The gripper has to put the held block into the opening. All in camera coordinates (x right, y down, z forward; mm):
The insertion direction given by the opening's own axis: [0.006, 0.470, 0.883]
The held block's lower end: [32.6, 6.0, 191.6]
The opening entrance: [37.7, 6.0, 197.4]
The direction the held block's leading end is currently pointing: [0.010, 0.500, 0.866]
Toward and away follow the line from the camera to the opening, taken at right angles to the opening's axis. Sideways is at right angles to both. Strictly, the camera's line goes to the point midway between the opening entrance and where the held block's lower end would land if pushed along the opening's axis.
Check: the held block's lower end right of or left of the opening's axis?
left
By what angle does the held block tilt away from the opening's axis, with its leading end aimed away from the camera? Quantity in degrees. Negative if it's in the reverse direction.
-2
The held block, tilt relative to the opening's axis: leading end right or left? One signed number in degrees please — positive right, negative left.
1
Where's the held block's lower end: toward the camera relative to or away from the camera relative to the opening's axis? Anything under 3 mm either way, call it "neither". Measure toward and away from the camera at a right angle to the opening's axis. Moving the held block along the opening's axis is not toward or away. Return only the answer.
toward
